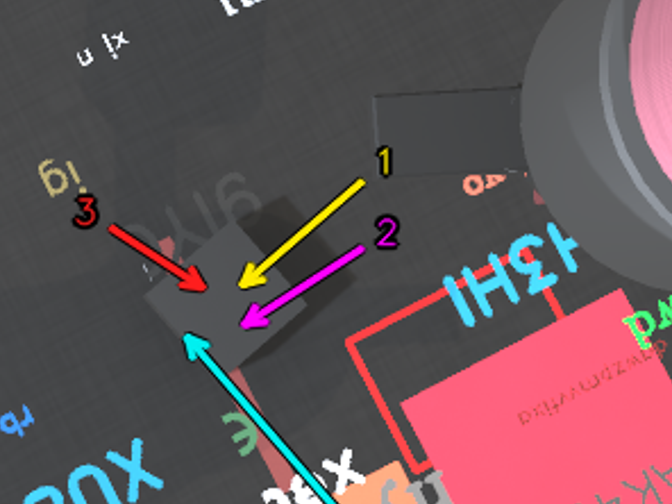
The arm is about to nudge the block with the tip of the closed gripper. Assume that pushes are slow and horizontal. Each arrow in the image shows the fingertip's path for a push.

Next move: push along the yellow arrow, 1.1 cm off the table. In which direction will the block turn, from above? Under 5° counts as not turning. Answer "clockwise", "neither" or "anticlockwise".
neither
